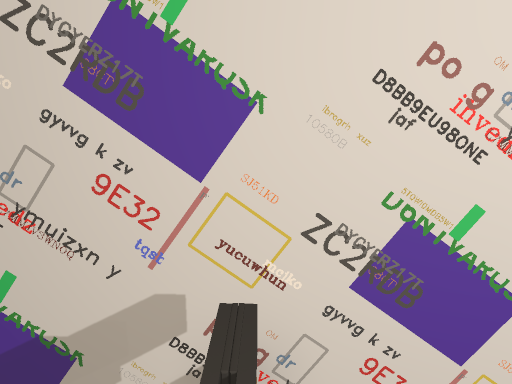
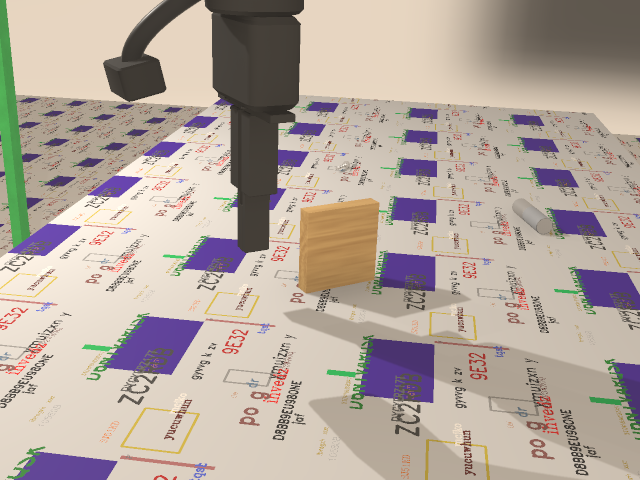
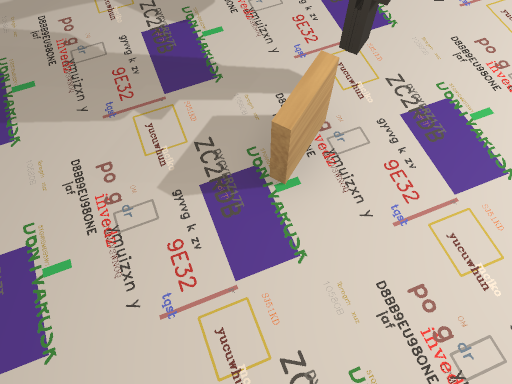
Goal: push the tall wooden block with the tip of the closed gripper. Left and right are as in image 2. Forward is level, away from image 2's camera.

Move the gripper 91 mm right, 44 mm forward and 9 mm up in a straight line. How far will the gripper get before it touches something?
About 34 mm
